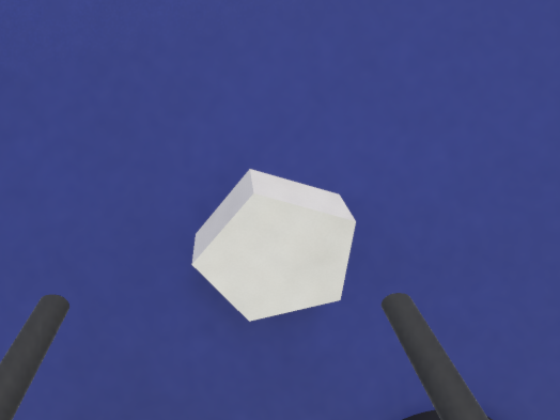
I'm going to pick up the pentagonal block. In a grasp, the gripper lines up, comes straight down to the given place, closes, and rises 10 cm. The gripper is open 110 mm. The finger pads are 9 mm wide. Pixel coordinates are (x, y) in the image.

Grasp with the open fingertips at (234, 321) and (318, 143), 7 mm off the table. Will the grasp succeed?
Yes
